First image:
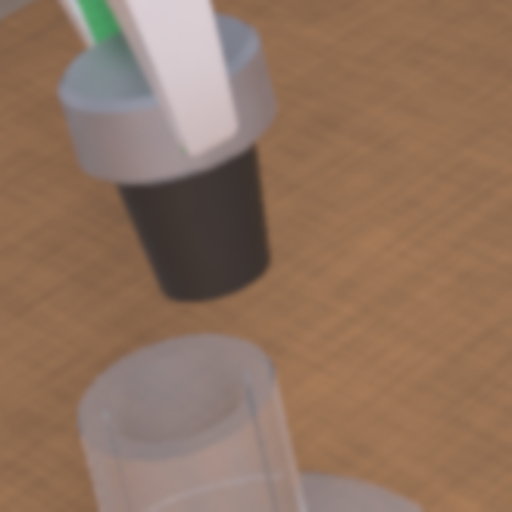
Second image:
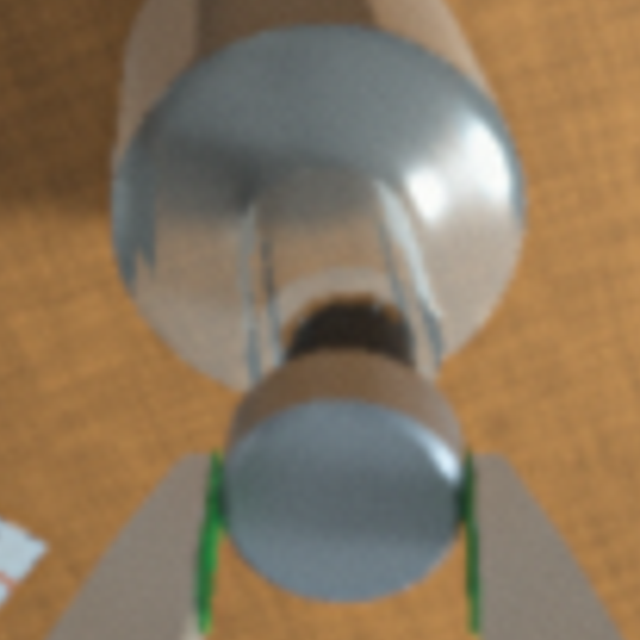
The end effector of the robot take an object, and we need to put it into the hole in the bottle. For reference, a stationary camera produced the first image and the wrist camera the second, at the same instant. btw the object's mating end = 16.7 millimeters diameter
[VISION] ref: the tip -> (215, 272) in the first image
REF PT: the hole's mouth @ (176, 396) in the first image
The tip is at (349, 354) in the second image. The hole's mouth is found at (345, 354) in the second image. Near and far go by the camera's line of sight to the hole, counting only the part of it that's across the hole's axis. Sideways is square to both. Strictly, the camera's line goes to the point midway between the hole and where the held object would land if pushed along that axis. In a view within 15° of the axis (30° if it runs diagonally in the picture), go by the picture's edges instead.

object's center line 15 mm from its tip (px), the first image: (186, 163)
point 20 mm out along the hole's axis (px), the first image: (144, 261)
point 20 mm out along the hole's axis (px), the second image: (362, 446)
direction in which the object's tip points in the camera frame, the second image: [0.00, -0.56, 0.83]
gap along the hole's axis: 0.0140 m
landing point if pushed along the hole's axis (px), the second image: (338, 295)
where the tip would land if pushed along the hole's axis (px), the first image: (237, 365)
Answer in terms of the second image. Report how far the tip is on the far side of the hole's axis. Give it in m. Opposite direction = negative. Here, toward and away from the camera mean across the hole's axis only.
-0.0081
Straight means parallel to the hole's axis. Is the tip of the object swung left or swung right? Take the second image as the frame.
It's swung right.
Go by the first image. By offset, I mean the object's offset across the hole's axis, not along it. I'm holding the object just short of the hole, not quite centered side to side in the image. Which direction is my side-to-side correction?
Leftward.
